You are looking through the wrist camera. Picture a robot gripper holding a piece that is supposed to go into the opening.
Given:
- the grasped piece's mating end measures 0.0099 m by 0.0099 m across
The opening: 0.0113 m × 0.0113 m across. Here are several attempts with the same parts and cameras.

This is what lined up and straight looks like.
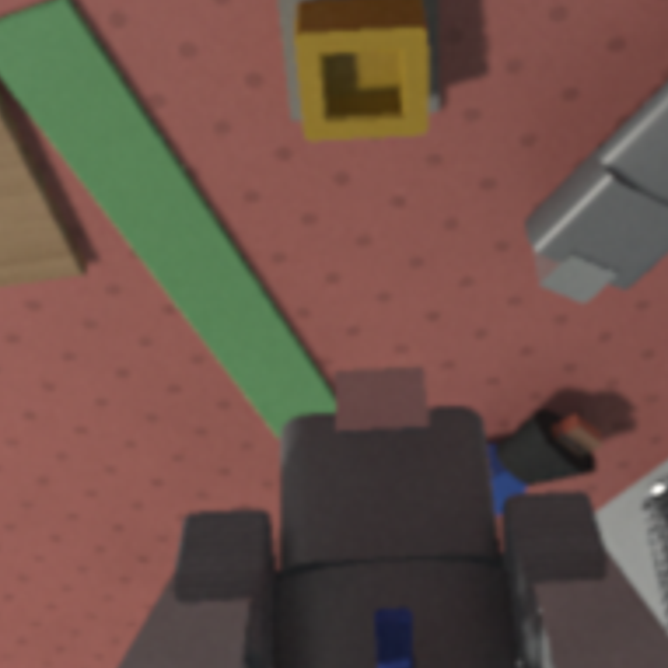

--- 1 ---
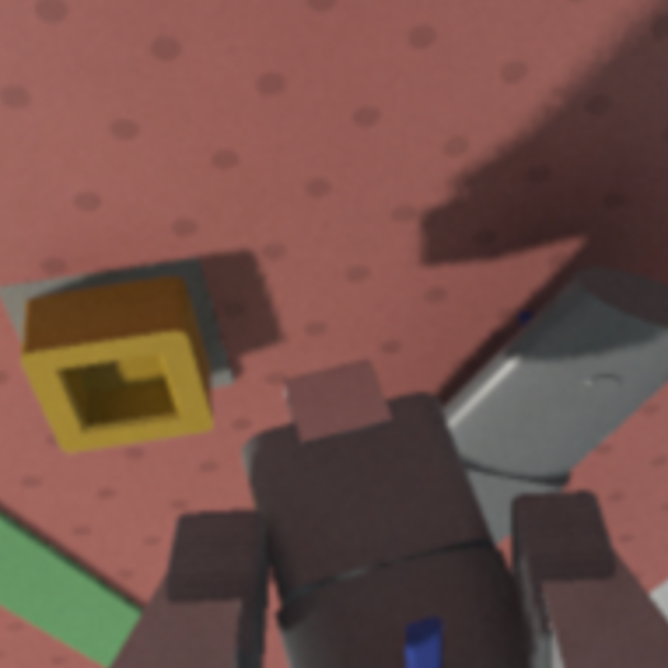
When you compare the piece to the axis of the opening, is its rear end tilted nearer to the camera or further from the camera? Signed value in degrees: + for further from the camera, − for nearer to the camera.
2
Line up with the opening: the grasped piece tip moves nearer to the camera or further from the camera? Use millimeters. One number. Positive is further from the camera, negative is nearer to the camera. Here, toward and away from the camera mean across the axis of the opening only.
7.2
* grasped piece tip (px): (329, 393)

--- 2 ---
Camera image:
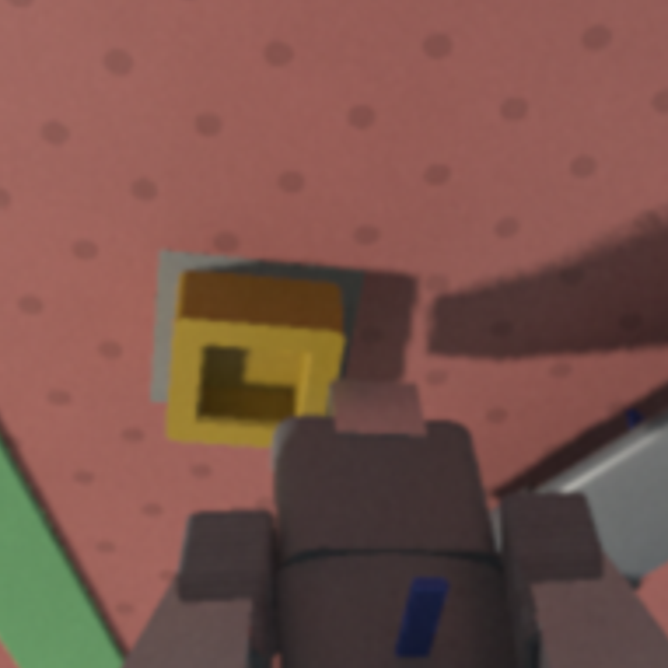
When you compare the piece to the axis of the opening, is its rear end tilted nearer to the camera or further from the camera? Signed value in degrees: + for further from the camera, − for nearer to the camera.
-1
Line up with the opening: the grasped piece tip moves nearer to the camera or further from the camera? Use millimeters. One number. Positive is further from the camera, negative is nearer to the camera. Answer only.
-1.5
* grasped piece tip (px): (367, 411)
